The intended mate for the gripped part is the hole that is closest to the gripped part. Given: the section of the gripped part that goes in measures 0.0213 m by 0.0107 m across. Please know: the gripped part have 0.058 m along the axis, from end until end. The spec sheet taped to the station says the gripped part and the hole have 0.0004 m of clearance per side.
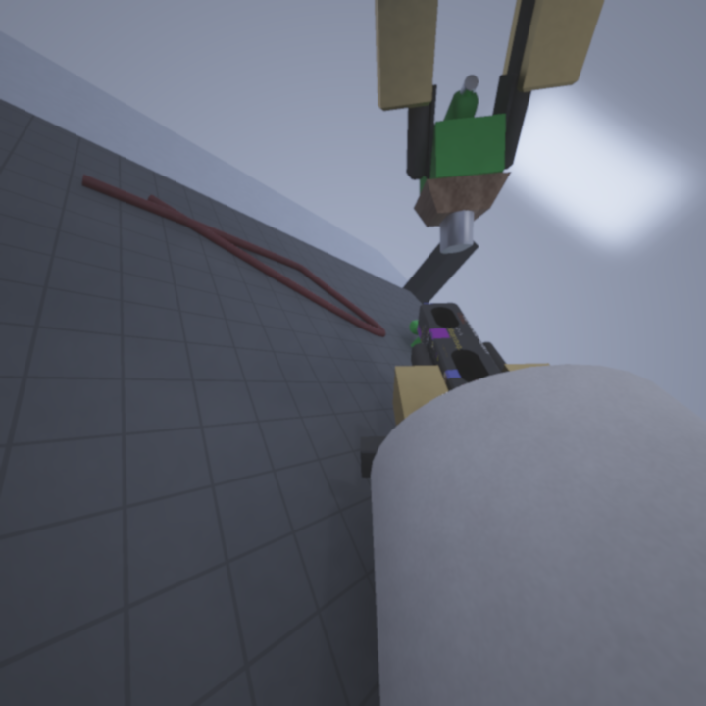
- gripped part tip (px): (455, 249)
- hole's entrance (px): (444, 316)
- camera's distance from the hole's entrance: 15.0 cm
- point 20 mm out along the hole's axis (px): (451, 279)
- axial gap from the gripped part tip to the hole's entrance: 33.7 mm
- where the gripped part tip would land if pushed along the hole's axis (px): (443, 314)
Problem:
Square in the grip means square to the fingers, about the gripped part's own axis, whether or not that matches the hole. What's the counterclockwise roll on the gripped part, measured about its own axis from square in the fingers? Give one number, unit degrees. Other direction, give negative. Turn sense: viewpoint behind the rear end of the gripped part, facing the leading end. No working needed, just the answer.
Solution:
+1
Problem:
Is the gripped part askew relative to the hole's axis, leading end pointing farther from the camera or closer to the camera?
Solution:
closer
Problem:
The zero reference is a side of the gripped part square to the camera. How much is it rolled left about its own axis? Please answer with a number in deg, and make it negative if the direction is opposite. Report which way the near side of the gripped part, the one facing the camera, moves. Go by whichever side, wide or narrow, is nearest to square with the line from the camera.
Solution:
-17
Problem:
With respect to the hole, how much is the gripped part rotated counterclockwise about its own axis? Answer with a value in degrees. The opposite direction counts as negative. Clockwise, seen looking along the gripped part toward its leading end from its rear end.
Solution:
-1
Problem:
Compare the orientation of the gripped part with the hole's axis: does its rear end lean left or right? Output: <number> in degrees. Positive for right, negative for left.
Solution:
-11
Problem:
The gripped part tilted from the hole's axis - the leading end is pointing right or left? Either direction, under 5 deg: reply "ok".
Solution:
right
